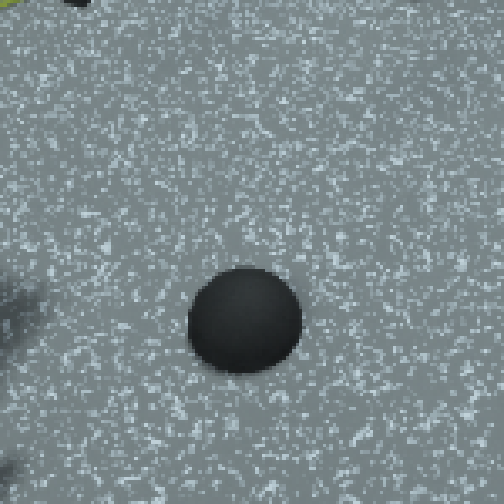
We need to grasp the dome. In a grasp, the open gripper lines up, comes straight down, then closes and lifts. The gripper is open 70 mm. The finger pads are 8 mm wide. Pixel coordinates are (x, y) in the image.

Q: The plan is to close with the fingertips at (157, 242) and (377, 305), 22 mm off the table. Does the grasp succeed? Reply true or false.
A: false
